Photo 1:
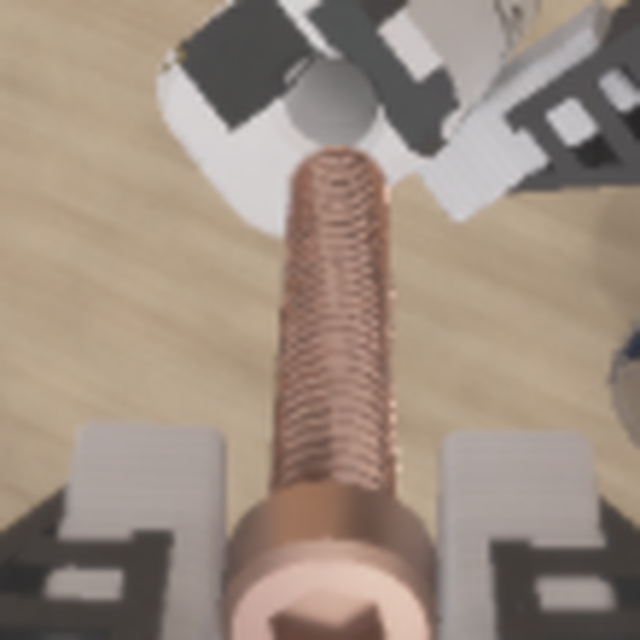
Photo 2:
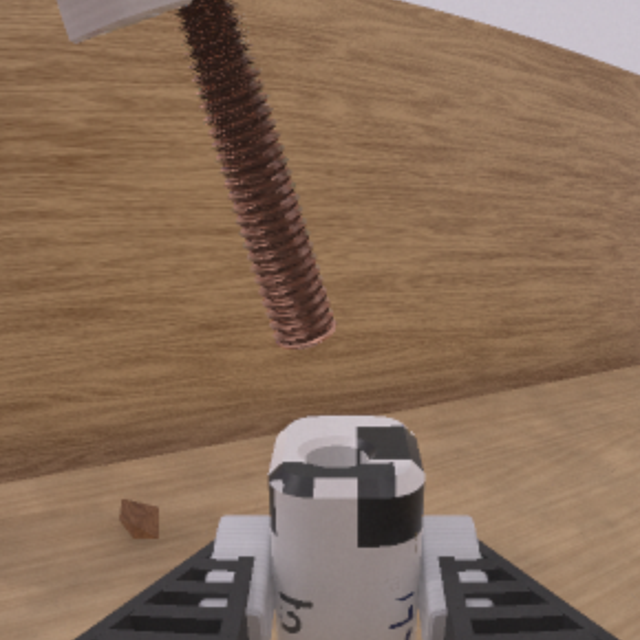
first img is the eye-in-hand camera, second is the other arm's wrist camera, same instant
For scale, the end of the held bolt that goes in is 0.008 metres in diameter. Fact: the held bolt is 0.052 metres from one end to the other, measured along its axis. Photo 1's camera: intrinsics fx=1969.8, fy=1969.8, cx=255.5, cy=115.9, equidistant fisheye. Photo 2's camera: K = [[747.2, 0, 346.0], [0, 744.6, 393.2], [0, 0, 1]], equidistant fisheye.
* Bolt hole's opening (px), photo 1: (325, 106)
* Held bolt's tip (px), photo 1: (338, 187)
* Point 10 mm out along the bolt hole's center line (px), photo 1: (286, 151)
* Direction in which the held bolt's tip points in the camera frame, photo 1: [0.05, -0.45, 0.89]
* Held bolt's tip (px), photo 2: (306, 335)
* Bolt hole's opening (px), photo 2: (336, 451)
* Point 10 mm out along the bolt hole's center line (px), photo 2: (336, 383)
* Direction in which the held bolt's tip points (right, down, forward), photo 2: [0.25, 0.82, 0.51]
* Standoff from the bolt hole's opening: 0.0186 m
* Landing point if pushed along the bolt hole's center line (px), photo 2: (309, 472)
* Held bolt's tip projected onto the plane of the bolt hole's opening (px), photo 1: (409, 98)
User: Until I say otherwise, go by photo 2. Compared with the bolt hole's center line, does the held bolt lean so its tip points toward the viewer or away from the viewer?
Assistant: Away
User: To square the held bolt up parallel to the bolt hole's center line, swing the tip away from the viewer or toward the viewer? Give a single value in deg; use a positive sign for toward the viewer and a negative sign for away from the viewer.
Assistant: 12
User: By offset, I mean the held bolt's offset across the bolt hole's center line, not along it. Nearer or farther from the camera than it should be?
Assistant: nearer
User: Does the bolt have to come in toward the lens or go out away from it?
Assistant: out
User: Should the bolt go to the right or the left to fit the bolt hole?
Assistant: It should go to the right.
